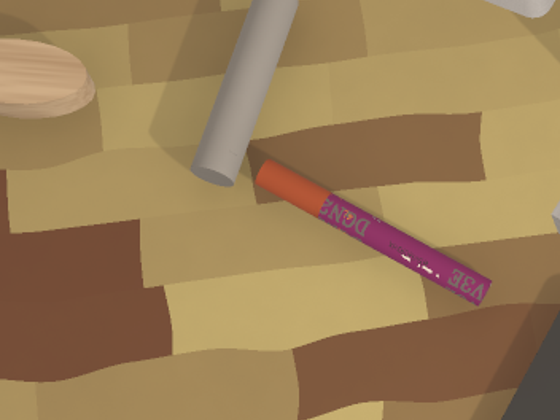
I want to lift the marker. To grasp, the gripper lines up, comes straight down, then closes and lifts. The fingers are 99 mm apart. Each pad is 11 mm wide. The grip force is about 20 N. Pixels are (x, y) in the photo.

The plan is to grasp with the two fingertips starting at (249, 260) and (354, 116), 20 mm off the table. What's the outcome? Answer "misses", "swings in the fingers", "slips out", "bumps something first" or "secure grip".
misses
